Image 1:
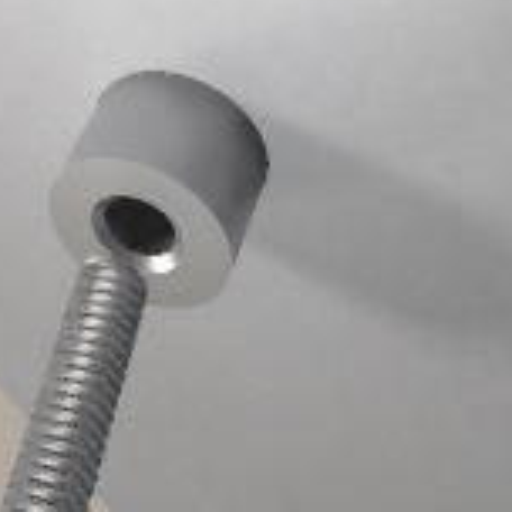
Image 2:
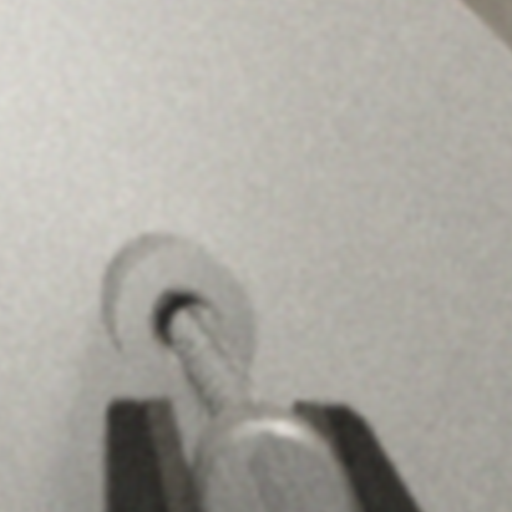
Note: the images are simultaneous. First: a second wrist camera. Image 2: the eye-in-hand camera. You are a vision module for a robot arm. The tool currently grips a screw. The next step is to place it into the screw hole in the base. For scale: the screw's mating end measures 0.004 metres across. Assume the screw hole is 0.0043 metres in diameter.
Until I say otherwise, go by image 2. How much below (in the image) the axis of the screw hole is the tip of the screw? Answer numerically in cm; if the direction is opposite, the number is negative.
0.0
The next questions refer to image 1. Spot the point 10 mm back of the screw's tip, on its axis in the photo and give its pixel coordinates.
(72, 416)
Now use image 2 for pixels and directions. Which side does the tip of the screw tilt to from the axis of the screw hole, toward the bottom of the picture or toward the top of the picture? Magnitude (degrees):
4 deg up
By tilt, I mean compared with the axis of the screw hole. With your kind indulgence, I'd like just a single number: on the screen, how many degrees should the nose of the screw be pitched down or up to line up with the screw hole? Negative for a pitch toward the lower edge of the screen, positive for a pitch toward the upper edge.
-4°
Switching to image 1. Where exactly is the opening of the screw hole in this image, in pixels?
(136, 233)
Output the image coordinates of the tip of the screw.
(114, 278)
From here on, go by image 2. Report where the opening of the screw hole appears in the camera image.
(185, 325)
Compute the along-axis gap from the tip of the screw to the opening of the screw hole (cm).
0.4
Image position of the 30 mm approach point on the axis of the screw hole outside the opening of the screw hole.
(292, 437)
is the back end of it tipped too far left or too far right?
left
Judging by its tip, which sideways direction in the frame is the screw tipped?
Right
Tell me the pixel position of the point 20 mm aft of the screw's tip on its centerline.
(241, 432)
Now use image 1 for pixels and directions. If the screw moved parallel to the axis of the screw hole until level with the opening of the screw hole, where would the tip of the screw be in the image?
(135, 233)
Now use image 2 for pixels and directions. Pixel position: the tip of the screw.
(196, 335)
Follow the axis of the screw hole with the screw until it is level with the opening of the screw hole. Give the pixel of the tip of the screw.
(185, 323)
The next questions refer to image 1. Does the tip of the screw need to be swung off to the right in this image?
Yes.
